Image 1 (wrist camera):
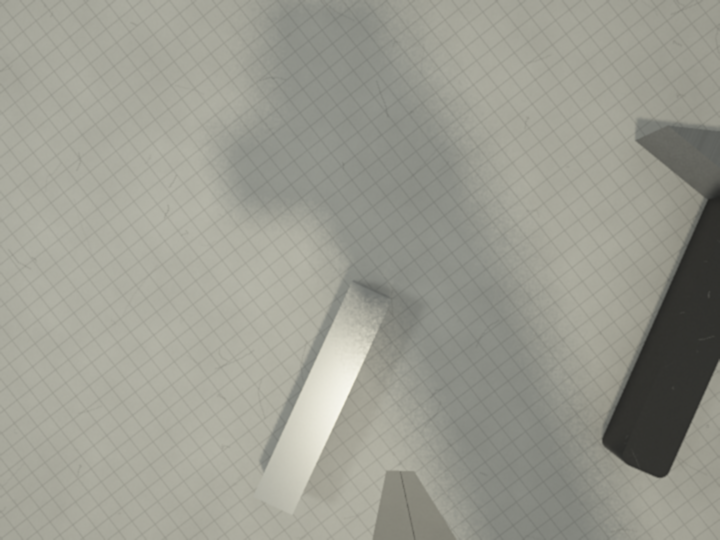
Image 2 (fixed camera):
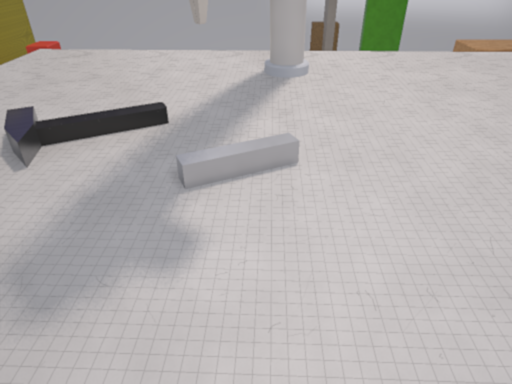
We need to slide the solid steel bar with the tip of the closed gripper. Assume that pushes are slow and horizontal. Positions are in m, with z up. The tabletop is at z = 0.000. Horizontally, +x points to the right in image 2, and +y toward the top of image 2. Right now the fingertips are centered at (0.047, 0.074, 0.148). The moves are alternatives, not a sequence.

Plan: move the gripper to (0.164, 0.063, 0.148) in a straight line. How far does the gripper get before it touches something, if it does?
All the way

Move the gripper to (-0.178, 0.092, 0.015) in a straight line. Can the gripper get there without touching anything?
No.

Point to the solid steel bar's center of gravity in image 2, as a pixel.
(240, 159)

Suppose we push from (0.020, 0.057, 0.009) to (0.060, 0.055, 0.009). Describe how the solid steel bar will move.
It slides, and turns counterclockwise by about 10° (seen from above).

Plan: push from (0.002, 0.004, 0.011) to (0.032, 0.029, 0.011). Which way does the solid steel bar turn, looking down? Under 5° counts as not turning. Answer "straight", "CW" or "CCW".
straight

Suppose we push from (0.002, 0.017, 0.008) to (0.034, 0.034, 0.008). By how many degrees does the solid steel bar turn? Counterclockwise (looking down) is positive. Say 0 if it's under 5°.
0

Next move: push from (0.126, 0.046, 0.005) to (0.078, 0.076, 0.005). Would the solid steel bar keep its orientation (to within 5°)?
No.

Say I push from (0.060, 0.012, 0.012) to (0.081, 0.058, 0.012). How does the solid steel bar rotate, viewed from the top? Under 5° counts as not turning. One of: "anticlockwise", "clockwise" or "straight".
clockwise

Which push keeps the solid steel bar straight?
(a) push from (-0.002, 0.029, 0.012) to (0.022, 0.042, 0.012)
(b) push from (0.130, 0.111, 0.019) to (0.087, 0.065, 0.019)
(a)

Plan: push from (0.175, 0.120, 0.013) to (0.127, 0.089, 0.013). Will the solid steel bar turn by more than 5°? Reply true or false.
false
